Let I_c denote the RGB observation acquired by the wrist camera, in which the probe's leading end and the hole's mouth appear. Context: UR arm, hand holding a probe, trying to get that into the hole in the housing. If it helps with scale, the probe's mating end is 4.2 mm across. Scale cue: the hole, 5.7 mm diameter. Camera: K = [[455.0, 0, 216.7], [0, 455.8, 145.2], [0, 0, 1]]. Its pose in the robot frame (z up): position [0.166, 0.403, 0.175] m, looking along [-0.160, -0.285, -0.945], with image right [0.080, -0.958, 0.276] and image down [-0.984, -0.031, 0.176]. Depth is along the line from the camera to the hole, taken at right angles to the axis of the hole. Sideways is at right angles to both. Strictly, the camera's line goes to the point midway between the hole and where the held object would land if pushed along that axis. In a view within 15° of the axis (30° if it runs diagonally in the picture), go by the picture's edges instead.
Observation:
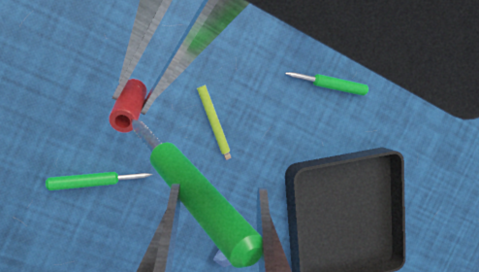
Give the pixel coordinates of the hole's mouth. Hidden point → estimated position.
(122, 121)
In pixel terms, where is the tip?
(131, 119)
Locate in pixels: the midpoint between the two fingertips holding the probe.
(219, 192)
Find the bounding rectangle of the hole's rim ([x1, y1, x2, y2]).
[114, 114, 130, 128]
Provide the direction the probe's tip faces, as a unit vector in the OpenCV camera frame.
[-0.49, -0.45, 0.74]
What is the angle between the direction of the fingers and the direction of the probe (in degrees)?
31.8
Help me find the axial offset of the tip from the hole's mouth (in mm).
3.3
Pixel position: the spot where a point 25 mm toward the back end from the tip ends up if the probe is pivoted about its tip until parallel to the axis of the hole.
(116, 162)
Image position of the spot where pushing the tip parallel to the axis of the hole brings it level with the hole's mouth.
(133, 114)
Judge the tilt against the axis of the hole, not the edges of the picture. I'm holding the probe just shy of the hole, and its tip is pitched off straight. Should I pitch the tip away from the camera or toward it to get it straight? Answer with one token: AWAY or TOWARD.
TOWARD
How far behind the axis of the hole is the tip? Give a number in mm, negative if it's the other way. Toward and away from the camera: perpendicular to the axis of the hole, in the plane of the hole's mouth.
-4.6
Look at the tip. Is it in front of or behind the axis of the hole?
In front
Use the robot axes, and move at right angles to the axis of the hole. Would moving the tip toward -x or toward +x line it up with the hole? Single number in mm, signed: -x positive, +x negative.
3.1
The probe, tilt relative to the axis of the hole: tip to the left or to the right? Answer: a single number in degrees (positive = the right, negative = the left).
-27.3
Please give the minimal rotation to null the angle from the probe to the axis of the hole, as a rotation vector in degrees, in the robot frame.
[-28, -9, -11]
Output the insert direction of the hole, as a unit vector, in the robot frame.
[0.44, -0.25, -0.87]
